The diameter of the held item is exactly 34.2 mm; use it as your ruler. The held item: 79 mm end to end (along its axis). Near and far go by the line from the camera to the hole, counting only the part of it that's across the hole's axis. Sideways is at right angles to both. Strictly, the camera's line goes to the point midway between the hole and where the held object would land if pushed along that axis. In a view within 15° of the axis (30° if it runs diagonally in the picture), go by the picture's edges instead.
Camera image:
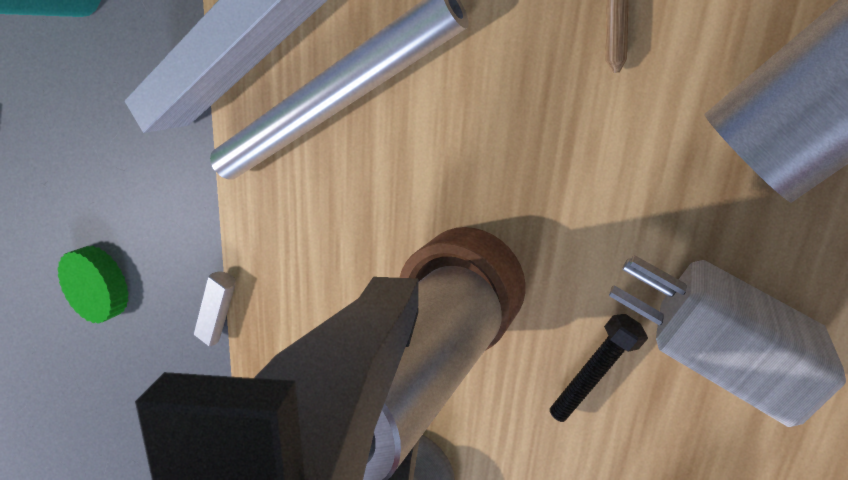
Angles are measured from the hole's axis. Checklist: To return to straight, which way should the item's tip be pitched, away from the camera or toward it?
The tip should be pitched 2° toward the camera.
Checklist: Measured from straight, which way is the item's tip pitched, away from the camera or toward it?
The tip is pitched 2° away from the camera.
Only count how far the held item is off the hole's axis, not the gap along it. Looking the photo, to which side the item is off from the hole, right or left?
Right
